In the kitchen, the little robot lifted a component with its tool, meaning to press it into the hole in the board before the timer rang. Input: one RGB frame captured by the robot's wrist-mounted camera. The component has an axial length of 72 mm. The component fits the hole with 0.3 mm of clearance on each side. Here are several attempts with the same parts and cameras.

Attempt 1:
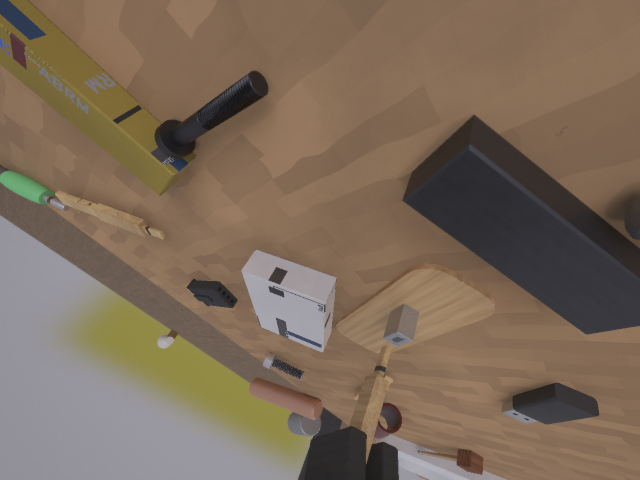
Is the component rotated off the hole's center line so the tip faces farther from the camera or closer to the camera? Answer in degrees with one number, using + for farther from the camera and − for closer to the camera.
-3

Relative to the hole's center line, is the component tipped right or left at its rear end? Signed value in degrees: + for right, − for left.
-2

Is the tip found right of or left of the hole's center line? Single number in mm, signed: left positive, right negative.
3.2

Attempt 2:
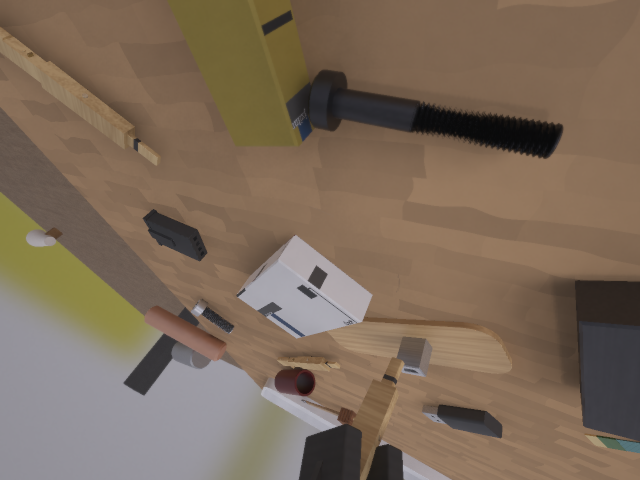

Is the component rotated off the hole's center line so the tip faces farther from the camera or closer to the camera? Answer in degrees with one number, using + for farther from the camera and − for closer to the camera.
8

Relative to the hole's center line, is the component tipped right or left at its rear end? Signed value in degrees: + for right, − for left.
-6

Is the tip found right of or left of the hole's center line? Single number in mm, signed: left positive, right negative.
5.5

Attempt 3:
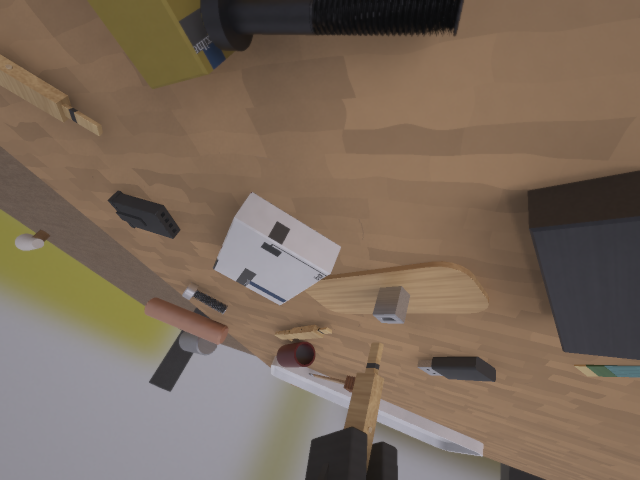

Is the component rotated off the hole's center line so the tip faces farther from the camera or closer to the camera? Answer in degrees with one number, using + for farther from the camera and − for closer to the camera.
2

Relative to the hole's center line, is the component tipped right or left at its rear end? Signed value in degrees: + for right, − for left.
2

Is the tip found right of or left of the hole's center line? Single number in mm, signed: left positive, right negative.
1.8

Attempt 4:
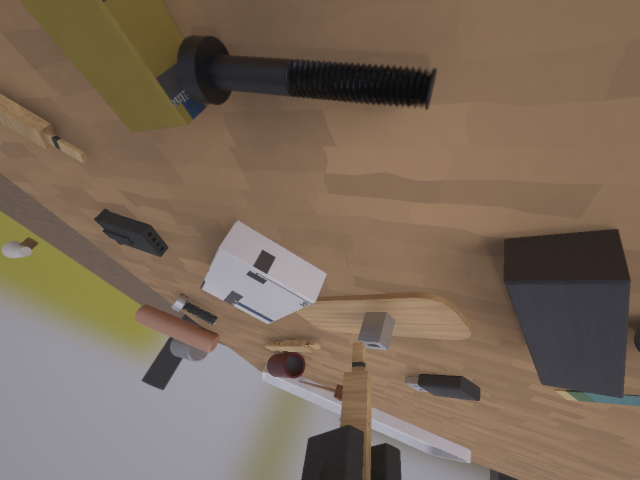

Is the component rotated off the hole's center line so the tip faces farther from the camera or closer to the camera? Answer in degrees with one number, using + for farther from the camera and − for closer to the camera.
10

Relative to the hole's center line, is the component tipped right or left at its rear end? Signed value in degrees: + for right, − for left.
13

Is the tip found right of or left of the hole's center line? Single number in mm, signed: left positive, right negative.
5.3

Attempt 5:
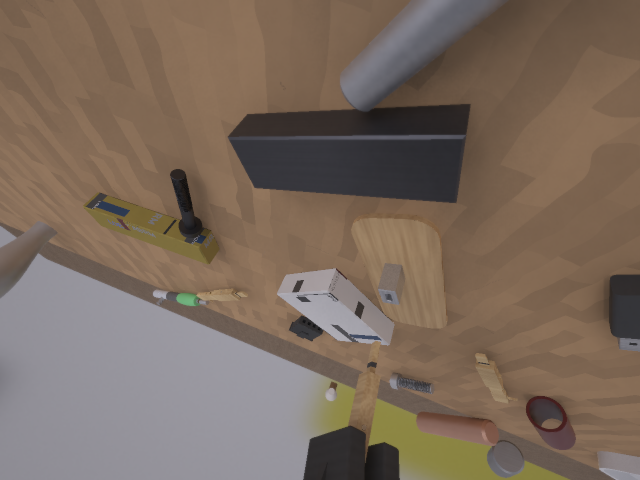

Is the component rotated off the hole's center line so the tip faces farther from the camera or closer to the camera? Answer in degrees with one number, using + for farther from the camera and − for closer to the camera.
1

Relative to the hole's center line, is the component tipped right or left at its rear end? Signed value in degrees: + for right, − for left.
3

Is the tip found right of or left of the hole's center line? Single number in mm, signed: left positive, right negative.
0.3

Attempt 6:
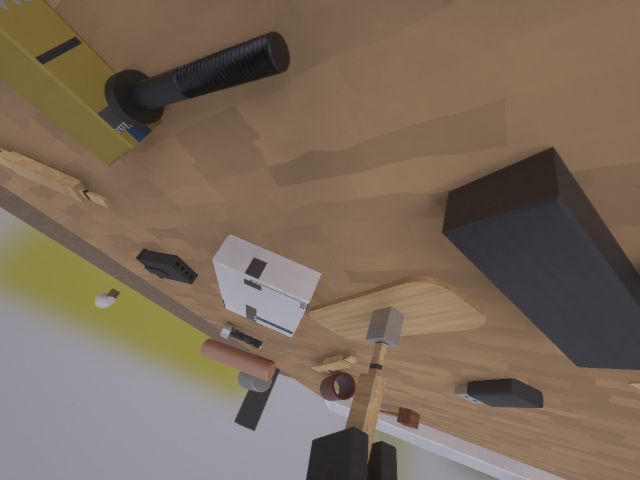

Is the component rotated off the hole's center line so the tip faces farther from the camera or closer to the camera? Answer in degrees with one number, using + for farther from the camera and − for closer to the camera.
0

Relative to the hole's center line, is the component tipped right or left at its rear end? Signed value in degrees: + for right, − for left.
0

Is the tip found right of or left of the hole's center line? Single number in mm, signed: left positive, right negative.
0.0
